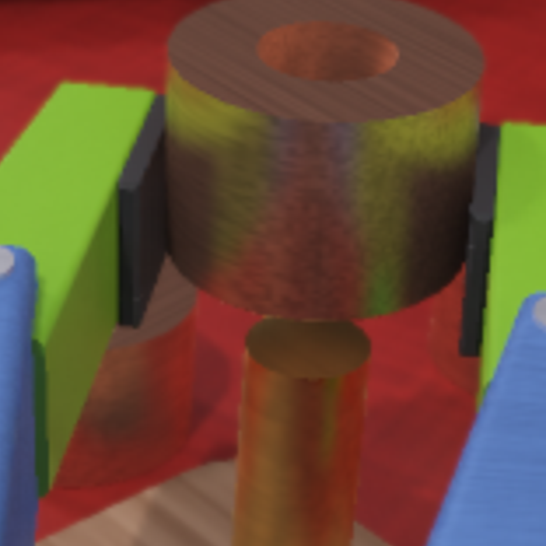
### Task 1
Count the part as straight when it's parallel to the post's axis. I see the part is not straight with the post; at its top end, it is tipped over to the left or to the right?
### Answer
It is tipped to the left.
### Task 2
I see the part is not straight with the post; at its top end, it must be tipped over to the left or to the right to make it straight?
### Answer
It must be tipped to the right.
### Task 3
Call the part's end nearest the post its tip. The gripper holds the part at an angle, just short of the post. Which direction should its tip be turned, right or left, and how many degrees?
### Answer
Left, 2 degrees
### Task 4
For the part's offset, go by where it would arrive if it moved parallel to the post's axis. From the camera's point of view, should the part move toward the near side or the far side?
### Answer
Toward the near side.
